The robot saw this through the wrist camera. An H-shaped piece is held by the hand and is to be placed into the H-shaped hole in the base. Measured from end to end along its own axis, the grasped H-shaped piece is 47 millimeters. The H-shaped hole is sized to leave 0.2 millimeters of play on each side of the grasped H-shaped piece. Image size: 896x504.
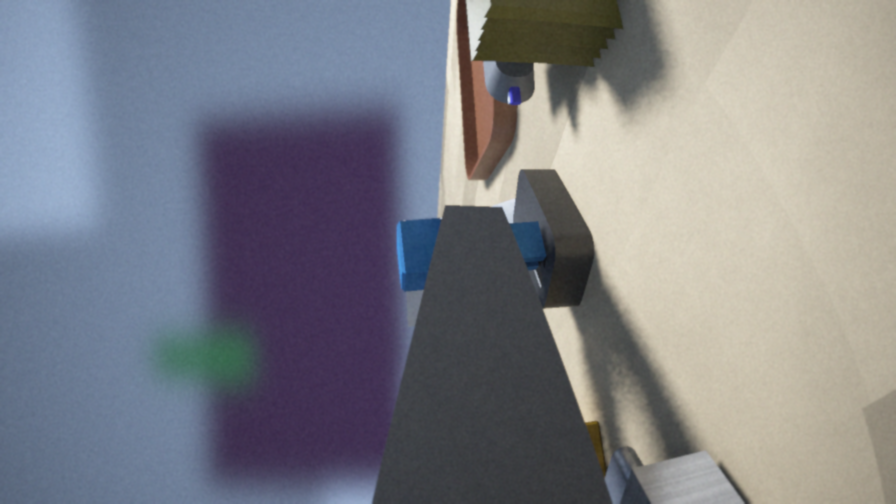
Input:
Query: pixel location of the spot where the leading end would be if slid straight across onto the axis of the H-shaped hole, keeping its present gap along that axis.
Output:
[534, 260]
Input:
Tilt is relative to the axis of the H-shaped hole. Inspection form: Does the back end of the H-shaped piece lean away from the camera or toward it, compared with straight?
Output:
The back end leans 3.2° toward the camera.
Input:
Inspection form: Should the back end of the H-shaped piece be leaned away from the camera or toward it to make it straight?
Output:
The back end should be leaned 3.2° away from the camera.
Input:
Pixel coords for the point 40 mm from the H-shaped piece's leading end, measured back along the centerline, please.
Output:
[419, 255]
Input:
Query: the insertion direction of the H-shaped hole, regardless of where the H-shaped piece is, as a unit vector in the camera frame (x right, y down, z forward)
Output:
[1.00, -0.04, 0.09]
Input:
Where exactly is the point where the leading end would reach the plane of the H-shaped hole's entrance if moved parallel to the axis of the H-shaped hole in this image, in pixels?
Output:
[541, 245]
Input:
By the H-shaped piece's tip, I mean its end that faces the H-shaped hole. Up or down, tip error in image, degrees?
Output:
Up 2.6°
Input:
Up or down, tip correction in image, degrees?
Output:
Down 2.6°
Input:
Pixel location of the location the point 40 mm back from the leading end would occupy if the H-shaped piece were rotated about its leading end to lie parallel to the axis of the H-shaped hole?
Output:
[419, 250]
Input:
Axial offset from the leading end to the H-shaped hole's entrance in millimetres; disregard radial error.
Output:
1.6 mm
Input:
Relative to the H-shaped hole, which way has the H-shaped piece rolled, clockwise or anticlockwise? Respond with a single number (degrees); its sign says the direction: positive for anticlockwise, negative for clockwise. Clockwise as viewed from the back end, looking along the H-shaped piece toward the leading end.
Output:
-28.7
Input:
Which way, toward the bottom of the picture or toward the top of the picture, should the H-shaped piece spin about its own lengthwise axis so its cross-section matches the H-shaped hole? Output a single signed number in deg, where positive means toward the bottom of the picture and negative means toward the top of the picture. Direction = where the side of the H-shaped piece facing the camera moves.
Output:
-28.7
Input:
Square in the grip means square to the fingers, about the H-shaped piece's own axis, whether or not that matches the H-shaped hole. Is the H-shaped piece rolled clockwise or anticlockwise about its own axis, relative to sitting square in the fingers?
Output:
clockwise
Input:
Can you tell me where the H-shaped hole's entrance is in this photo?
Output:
[538, 260]
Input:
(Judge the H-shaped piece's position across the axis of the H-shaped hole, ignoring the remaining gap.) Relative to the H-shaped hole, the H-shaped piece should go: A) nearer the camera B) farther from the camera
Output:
B
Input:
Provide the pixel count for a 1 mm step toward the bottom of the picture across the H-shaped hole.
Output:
2.9
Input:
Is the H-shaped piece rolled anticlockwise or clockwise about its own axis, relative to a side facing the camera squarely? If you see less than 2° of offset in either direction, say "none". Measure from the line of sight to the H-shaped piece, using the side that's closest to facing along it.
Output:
anticlockwise
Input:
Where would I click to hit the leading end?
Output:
[536, 246]
